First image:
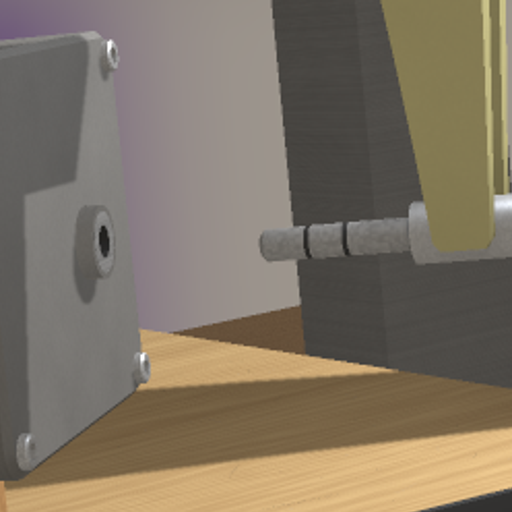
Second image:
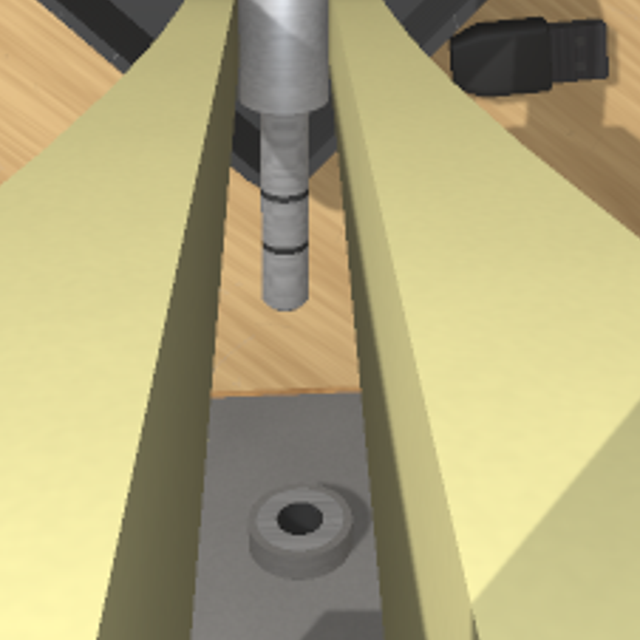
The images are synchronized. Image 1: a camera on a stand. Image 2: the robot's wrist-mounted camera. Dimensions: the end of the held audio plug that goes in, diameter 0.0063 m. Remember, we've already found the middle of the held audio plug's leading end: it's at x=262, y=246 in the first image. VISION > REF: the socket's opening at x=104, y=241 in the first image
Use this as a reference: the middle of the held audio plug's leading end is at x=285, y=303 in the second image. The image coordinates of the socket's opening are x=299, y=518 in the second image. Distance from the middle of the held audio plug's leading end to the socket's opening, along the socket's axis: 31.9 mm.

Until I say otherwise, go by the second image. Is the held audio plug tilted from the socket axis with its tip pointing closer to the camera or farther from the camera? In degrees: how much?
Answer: 1 degree farther
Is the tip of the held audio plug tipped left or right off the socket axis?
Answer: Left
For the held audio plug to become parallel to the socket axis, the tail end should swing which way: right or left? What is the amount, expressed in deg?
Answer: 2 degrees left
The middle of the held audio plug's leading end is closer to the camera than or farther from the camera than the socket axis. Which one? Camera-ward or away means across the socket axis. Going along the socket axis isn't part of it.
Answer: Farther
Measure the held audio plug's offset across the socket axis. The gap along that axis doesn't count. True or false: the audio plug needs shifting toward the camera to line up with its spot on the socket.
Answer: True
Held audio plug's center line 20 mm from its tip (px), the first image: x=363, y=237
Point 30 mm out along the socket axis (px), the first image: x=250, y=232
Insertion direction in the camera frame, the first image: [-0.94, 0.06, 0.34]
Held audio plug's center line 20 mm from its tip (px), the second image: x=284, y=168
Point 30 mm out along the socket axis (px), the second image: x=292, y=326
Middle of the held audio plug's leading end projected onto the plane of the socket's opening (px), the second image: x=293, y=504
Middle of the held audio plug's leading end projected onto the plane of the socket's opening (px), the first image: x=107, y=255
